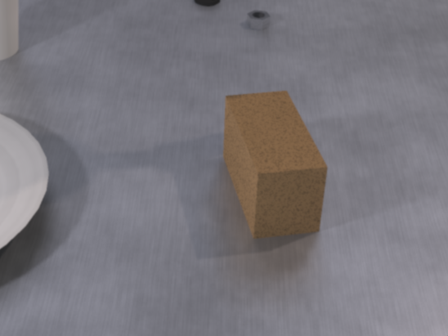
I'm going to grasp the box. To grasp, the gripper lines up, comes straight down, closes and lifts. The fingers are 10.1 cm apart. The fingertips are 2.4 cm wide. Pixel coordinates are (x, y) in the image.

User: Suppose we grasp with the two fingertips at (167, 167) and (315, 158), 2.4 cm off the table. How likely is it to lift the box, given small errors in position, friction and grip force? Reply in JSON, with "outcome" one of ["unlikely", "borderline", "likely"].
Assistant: {"outcome": "likely"}
